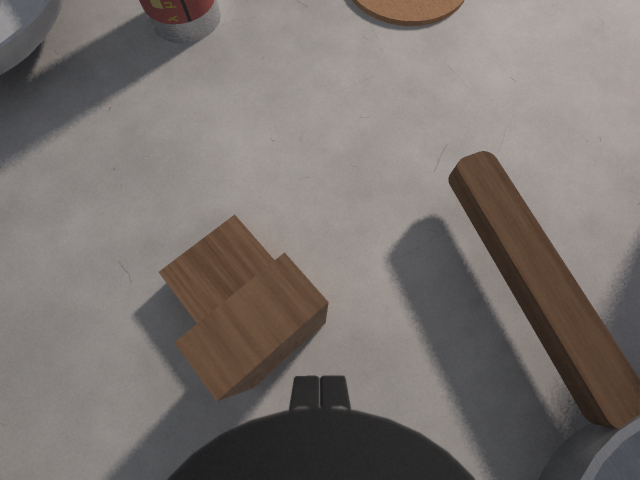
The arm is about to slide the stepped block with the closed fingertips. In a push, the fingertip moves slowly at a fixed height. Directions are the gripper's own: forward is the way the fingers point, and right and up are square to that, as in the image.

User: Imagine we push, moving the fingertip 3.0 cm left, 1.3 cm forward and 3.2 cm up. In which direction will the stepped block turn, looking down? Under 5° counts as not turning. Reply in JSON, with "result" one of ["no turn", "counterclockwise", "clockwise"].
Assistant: {"result": "no turn"}

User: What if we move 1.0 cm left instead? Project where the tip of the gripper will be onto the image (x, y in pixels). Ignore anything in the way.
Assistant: (292, 403)

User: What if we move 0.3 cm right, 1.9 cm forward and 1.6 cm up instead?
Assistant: (326, 339)
